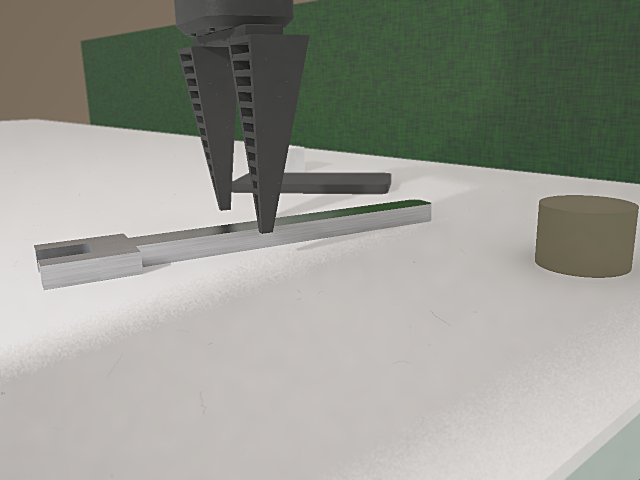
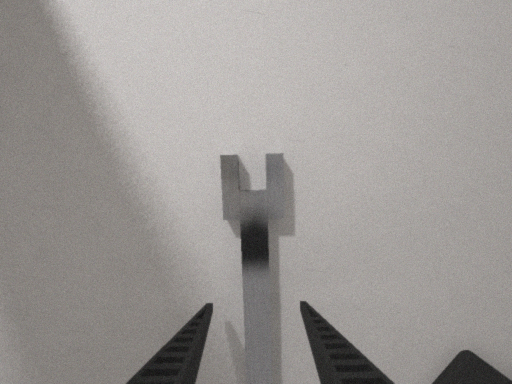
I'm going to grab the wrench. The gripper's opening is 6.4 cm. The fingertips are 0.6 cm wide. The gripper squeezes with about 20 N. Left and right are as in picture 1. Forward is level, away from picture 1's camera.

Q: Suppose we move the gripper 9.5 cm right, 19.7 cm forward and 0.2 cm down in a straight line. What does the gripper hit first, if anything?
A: Nothing
